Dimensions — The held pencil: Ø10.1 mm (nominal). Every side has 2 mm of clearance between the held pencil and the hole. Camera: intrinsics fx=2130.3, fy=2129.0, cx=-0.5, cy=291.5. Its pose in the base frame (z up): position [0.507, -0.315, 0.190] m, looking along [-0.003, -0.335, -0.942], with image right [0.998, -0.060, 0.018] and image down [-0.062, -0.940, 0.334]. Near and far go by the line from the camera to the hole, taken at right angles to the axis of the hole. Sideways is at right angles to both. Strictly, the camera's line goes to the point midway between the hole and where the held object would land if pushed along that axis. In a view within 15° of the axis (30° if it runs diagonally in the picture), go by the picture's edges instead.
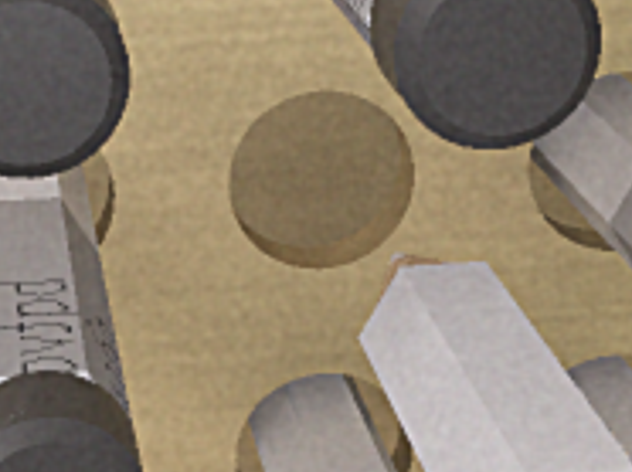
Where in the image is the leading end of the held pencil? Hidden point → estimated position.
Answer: [398, 260]
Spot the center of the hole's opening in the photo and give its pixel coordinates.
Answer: [321, 181]
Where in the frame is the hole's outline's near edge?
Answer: [276, 104]
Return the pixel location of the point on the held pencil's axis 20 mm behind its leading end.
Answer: [466, 372]
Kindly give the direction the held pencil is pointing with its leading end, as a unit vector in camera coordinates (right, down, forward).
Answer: [-0.02, -0.33, 0.94]
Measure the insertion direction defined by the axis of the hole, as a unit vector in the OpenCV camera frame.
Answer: [-0.02, -0.33, 0.94]
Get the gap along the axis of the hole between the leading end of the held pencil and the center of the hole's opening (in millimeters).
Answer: 21.9 mm
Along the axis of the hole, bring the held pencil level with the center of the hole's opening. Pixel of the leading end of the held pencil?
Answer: [341, 167]
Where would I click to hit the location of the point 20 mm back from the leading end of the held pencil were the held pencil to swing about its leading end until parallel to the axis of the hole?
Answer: [466, 372]
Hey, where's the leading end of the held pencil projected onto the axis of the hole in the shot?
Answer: [374, 275]
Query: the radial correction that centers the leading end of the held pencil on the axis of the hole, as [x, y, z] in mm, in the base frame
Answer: [-1.5, -1.0, 0.0]
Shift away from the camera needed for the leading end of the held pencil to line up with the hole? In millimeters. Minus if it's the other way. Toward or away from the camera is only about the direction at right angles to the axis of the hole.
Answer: +0.1
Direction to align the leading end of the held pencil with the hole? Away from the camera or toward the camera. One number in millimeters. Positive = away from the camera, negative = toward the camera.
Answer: +0.1
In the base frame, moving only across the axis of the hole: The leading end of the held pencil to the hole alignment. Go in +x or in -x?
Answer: -x
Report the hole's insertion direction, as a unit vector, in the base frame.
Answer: [0.00, 0.00, -1.00]
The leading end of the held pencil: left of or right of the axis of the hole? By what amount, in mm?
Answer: right, 1.8 mm
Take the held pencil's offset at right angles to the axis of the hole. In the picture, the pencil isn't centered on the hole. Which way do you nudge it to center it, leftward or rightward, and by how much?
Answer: Leftward, 1.8 mm
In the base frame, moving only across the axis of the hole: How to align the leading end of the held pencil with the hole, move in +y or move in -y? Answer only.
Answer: -y
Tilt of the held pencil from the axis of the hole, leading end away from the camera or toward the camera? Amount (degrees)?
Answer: 0.0°
